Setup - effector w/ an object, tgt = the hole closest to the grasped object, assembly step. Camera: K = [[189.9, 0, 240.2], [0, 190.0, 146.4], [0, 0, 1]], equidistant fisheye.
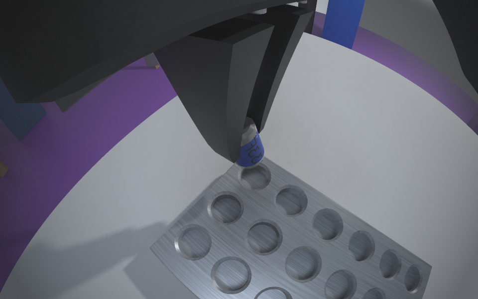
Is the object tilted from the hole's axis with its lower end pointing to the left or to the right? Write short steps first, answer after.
Lower end at x=250, y=157
10 mm back along its center line: x=246, y=148
If it were straight, that would be at x=251, y=148
The difference has a component of 4.8 px to the left
At about 1.52 px/mm, that's 4.8 / 1.52 = 3.2 mm
Its top leans asin(3.2 / 10) = 19° that way, so its lower end points to the right
Final answer: Right
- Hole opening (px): x=254, y=175
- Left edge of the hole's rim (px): x=240, y=174
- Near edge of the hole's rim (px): x=253, y=188
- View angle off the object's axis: 41°
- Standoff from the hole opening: 24.7 mm
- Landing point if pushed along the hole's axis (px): x=249, y=174
